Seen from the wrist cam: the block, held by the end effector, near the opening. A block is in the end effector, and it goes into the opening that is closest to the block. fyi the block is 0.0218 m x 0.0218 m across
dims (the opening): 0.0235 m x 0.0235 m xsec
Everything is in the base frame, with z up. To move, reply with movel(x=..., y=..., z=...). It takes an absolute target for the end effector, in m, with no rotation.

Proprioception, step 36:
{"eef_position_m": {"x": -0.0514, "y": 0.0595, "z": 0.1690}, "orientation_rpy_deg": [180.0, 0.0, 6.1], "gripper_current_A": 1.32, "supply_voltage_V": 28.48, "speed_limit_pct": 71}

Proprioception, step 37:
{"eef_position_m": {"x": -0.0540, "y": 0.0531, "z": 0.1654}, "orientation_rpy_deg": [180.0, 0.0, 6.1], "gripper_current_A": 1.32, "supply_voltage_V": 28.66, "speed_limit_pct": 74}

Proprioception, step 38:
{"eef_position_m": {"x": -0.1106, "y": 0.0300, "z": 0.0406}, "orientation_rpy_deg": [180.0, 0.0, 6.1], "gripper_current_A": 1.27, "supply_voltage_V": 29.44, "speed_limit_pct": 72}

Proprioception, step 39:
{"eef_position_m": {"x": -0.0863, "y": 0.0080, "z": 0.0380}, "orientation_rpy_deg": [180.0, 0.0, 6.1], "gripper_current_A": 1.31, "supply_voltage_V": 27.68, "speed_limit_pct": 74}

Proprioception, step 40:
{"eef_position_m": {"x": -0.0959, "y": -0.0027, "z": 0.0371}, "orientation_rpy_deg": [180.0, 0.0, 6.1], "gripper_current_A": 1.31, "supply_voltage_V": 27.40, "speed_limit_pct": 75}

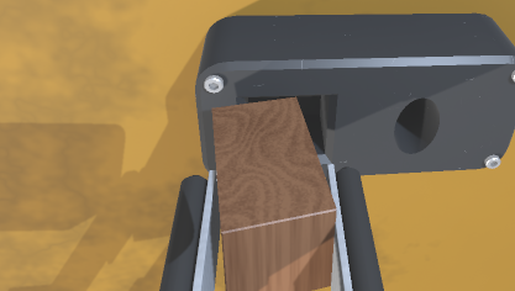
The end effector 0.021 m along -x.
movel(x=-0.1169, y=-0.0027, z=0.0371)
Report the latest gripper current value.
1.31 A
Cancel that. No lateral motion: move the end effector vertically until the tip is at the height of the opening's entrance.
movel(x=-0.0959, y=-0.0027, z=0.0319)
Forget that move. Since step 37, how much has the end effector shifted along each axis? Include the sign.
{"x": -0.0419, "y": -0.0558, "z": -0.1283}
